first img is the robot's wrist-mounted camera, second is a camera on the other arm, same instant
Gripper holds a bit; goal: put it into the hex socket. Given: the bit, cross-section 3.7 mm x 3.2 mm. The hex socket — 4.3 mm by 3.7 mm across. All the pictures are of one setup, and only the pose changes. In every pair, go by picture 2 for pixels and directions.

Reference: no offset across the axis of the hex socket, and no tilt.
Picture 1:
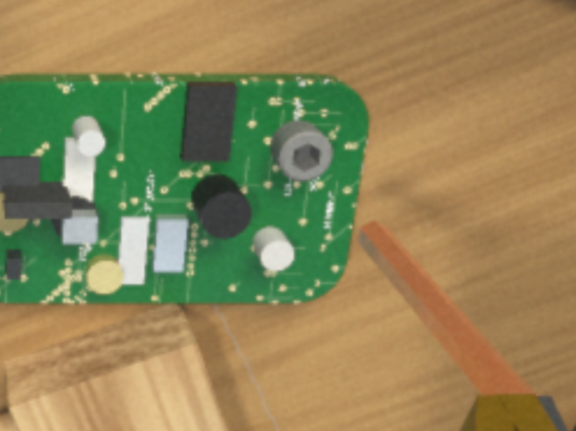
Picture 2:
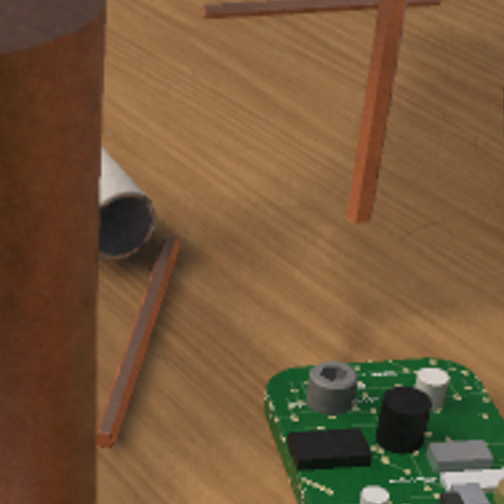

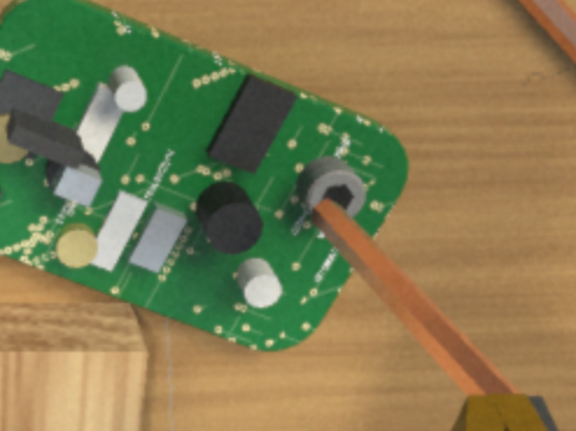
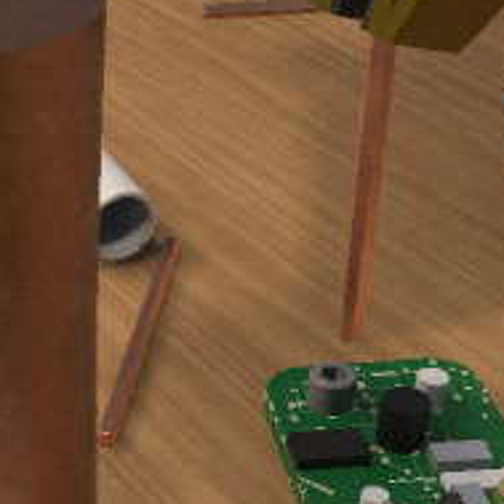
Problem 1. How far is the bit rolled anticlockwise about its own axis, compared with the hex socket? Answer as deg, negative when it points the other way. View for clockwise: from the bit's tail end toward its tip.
22
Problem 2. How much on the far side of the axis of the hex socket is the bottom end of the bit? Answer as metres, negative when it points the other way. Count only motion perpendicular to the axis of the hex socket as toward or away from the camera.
-0.0053
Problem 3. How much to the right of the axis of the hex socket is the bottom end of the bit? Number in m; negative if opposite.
0.0014
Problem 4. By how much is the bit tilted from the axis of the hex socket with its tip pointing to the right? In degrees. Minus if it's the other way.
3

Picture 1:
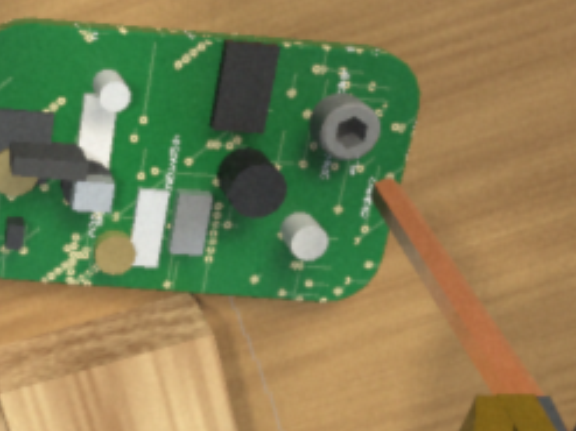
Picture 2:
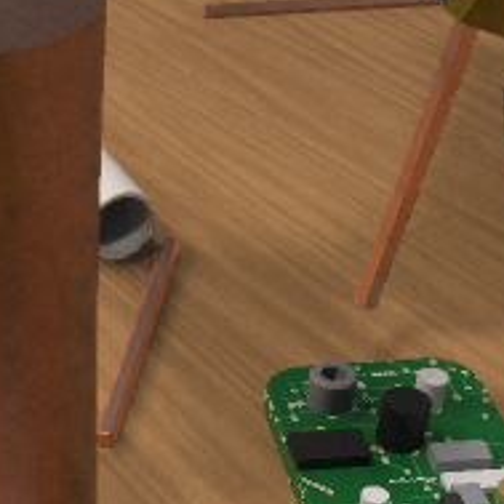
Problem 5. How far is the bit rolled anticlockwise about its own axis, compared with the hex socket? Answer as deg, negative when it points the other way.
0
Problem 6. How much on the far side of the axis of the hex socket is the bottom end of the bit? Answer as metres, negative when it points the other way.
0.0018
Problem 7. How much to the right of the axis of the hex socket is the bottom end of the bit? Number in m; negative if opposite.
0.0029
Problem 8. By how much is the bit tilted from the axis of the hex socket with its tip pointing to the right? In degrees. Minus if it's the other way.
-9

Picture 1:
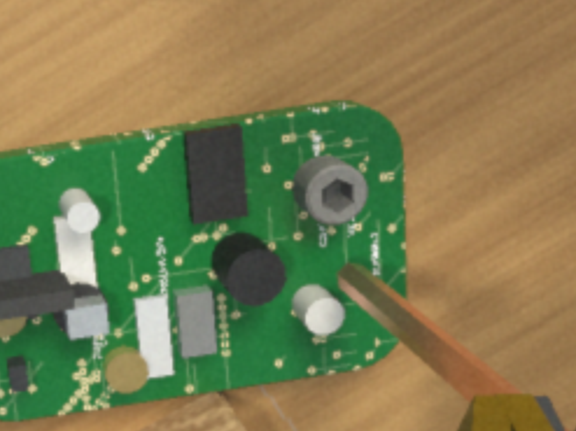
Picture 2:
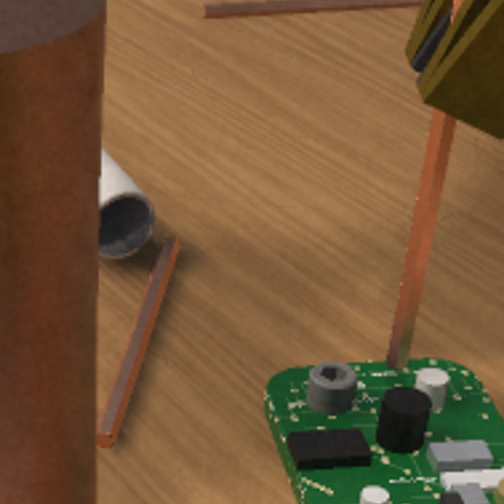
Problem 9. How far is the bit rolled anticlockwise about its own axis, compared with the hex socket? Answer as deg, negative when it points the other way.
8
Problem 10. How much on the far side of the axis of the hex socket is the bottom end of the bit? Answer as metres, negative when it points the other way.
0.0046
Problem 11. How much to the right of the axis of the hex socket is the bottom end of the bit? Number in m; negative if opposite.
0.0089
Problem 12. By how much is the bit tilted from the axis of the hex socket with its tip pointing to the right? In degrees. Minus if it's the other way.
0

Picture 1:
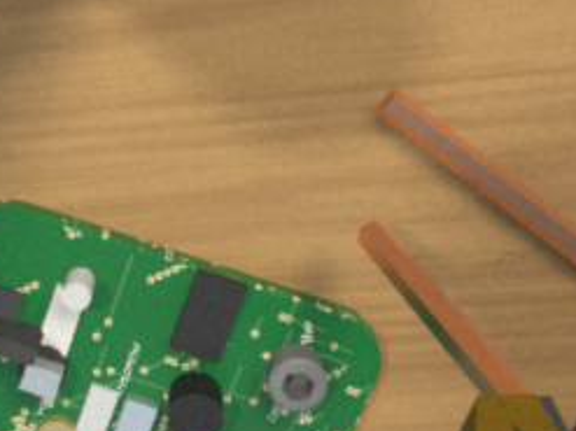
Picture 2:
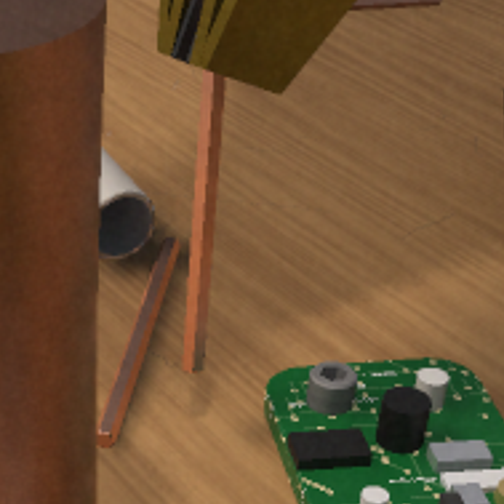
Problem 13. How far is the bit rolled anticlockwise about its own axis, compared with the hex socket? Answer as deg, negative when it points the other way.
15
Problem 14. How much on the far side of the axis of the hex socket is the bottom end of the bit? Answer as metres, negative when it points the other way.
-0.0061
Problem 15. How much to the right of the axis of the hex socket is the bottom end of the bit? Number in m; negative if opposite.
-0.0212
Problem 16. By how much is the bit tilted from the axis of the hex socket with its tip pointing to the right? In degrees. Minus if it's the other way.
1
